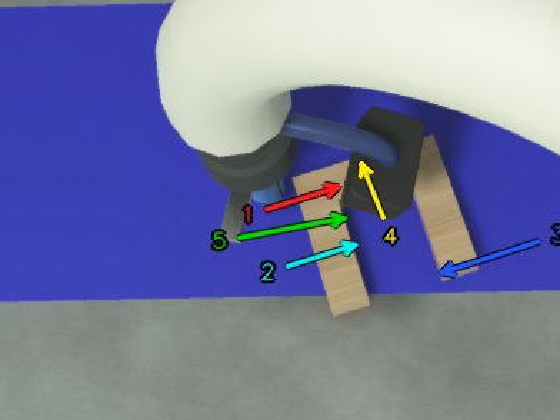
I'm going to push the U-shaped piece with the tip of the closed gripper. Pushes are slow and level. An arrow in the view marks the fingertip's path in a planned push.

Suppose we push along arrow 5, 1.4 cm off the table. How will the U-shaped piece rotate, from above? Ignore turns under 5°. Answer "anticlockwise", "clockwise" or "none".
none
